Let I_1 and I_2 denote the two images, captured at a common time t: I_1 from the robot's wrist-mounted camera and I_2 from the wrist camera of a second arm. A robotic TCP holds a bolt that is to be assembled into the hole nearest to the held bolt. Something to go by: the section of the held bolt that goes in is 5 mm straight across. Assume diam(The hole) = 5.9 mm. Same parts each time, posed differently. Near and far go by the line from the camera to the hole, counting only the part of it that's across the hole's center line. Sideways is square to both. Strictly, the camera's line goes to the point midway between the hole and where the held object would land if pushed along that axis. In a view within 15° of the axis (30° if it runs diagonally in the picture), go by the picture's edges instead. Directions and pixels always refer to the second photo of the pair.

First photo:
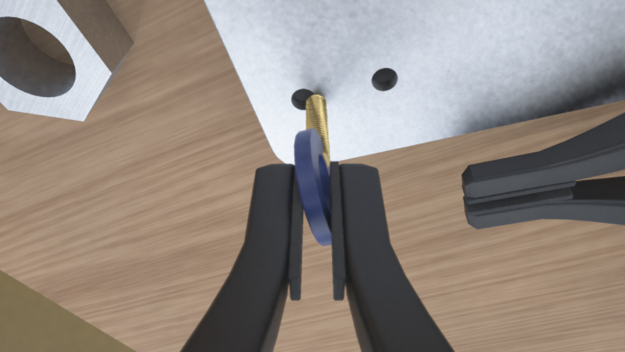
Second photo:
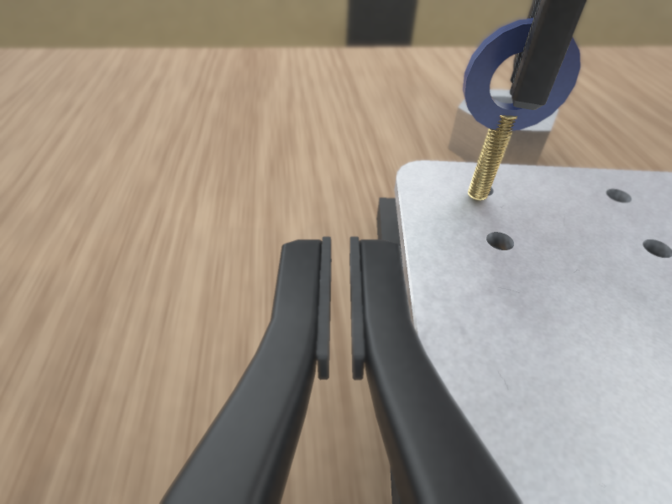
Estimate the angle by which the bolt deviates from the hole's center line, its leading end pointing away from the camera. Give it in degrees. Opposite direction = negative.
1
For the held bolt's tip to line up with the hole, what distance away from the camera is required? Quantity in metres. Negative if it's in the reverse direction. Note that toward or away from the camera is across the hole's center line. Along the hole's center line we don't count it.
0.0030
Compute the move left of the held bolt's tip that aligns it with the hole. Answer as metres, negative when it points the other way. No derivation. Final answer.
-0.0005
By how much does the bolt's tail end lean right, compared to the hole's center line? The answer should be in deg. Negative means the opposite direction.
1
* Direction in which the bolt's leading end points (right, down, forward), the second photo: [-0.05, 0.70, 0.71]

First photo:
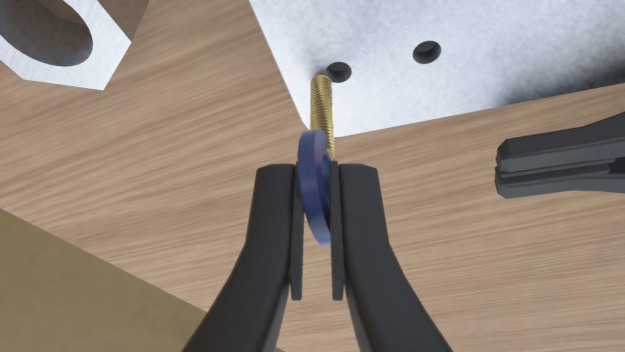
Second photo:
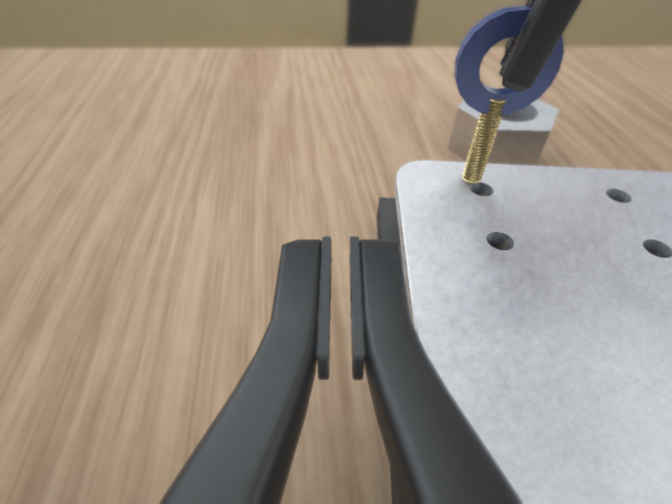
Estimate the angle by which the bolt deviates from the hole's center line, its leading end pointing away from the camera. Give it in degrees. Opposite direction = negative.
0
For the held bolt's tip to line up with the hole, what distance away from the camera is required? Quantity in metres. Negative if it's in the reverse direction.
-0.0035
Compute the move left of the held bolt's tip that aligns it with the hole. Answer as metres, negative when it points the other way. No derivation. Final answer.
-0.0031
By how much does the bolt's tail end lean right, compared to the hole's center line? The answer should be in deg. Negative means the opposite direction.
0
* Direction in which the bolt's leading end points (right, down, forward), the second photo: [-0.03, 0.71, 0.70]

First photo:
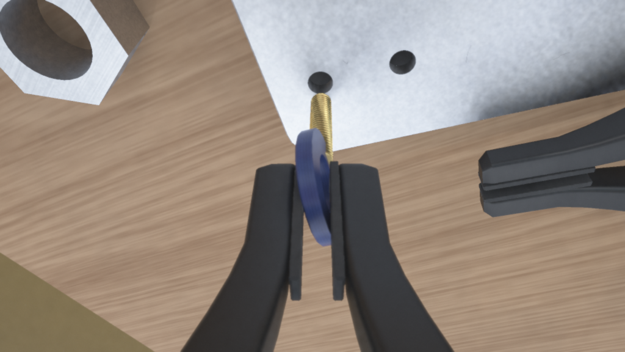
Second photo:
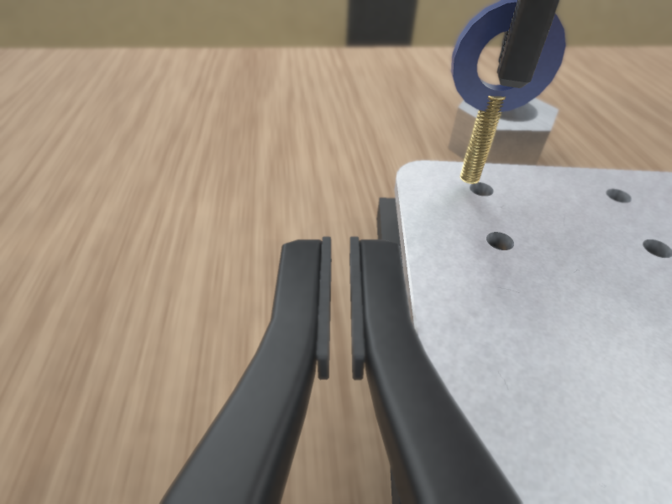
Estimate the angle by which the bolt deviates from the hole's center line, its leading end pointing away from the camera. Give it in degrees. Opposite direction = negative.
0
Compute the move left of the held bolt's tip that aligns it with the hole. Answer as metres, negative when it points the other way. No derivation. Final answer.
-0.0035
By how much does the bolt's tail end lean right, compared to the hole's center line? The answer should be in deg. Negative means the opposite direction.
0
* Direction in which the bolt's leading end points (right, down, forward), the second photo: [-0.03, 0.71, 0.70]

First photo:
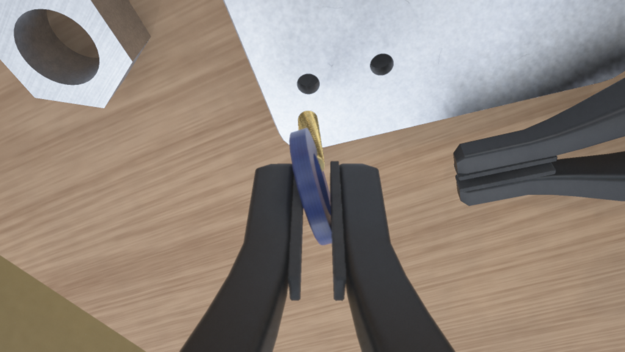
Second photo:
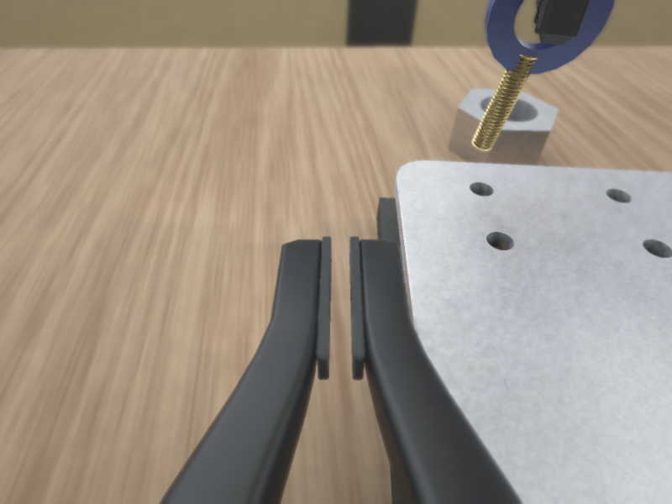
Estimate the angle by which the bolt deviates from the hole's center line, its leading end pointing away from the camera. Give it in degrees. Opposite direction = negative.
2
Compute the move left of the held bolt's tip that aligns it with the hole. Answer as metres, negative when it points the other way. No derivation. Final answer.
-0.0031
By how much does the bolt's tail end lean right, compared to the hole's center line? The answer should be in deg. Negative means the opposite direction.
8
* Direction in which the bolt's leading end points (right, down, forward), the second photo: [-0.15, 0.64, 0.75]

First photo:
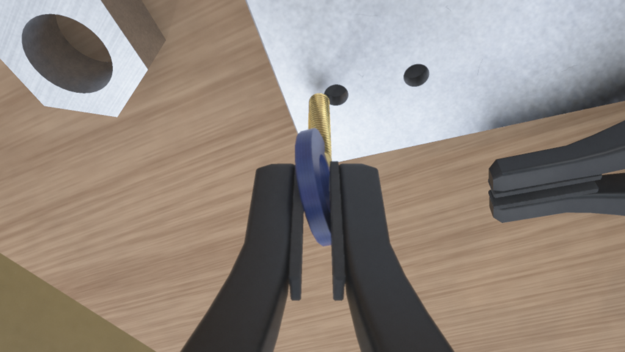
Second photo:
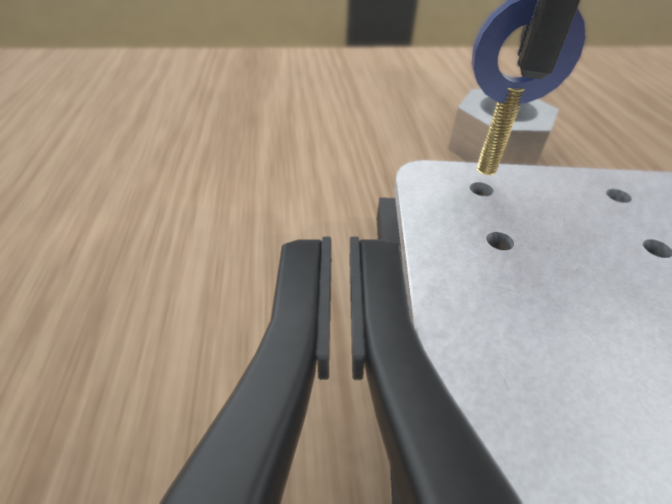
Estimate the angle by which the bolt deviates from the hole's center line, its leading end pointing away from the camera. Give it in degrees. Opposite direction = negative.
0
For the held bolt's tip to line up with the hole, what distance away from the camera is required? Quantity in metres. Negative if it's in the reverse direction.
-0.0041
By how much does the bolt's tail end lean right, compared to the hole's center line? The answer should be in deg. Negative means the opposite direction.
0
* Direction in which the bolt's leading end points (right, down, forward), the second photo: [-0.03, 0.71, 0.70]
